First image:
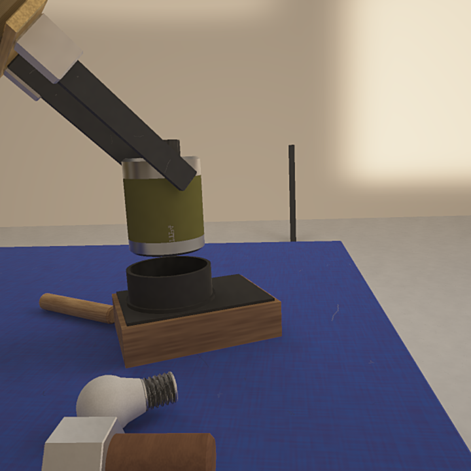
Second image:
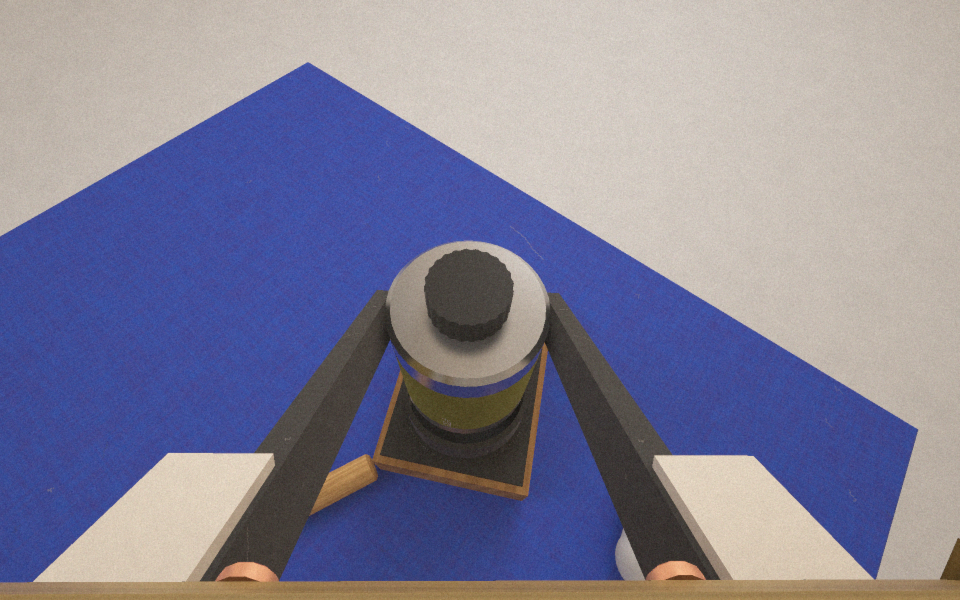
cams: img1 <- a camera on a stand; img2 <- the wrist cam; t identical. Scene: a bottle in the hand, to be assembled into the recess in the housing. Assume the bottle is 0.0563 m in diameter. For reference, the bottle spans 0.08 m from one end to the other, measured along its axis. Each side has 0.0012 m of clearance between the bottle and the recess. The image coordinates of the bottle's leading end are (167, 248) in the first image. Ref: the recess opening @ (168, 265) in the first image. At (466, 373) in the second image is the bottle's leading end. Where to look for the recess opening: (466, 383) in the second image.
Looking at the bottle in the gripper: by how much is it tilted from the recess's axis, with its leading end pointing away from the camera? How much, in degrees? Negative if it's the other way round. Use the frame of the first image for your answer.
0
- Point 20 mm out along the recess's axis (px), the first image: (167, 239)
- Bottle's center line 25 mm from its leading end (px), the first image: (165, 215)
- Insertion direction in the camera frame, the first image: [0.04, 0.98, 0.19]
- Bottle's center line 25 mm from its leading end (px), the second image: (466, 353)
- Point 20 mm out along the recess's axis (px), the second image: (466, 368)
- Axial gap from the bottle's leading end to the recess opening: 13 mm
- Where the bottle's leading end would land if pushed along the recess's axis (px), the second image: (466, 382)
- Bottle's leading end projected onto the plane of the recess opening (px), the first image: (168, 265)
